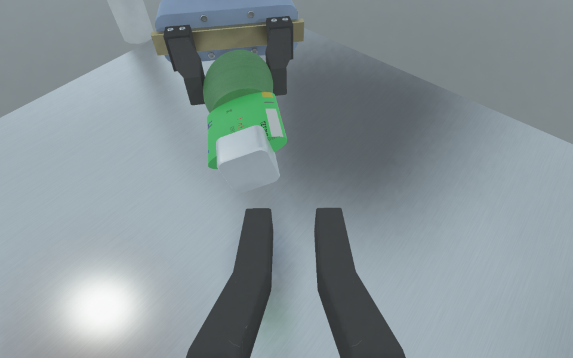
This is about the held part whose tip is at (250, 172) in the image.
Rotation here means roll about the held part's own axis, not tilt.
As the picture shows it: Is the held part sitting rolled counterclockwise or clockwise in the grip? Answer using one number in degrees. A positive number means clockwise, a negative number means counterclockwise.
-16
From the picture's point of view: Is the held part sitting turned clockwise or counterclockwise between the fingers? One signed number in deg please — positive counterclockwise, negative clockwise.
+16
